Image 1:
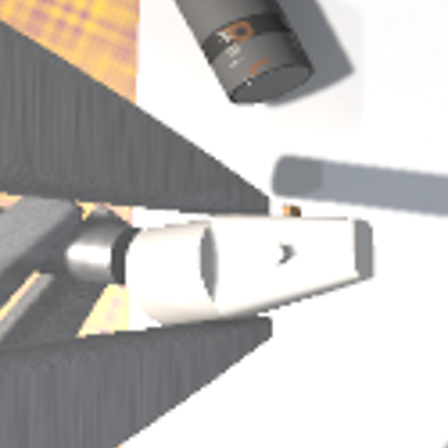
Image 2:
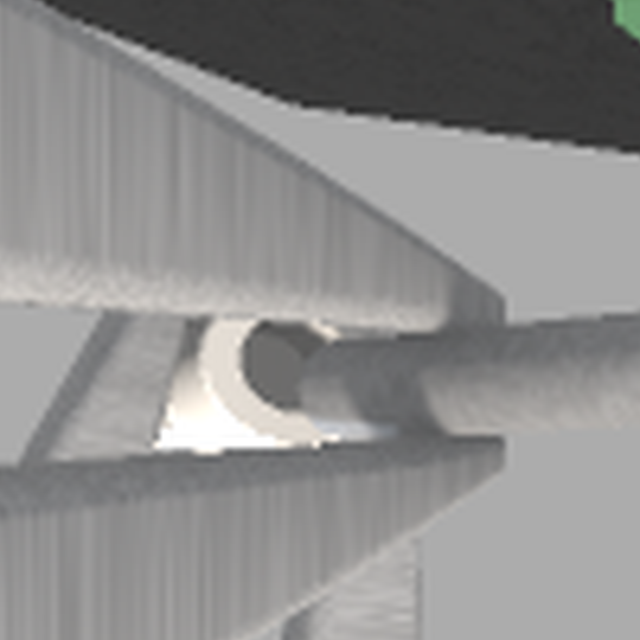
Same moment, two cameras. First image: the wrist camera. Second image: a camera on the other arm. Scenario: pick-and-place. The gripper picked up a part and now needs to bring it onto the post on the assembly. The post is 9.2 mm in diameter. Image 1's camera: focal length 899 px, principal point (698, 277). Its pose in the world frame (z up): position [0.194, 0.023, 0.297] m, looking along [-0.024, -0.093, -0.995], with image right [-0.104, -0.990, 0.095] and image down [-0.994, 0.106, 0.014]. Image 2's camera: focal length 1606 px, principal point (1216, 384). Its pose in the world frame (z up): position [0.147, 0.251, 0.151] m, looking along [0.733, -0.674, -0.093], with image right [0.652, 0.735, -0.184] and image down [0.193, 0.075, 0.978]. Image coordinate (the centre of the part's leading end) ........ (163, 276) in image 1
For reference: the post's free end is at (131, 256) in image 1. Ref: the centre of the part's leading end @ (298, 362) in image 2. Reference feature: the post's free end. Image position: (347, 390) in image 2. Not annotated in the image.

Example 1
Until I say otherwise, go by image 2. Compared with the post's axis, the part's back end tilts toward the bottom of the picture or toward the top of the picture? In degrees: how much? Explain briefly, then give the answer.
Leading end at (298, 362)
30 mm back along its center line: (189, 415)
If it were straight, that would be at (105, 378)
The difference has a component of 43.3 px toward the bottom of the picture
At about 9.93 px/mm, that's 43.3 / 9.93 = 4.4 mm
Its back end leans asin(4.4 / 30) = 8° that way, so its leading end points toward the top of the picture
Answer: 8° down
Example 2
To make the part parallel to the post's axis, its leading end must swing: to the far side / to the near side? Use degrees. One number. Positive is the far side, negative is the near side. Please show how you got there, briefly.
Leading end at (298, 362)
30 mm back along its center line: (189, 415)
If it were straight, that would be at (105, 378)
The difference has a component of 72.6 px to the far side
At about 10.32 px/mm, that's 72.6 / 10.32 = 7.0 mm
Its back end leans asin(7.0 / 30) = 13° that way, so its leading end points to the near side
Answer: 13
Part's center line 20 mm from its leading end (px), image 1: (281, 259)
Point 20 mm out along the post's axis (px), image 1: (256, 275)
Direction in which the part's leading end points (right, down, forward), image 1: [-0.98, 0.12, 0.15]
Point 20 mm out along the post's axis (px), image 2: (212, 399)
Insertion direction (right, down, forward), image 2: [0.89, -0.05, -0.45]
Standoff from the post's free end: 3.9 mm
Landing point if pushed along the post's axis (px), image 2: (326, 359)
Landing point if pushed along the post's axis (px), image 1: (139, 272)
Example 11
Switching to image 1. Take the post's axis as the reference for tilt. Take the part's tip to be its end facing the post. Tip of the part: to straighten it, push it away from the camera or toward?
Toward
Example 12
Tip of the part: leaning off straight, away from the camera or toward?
Away
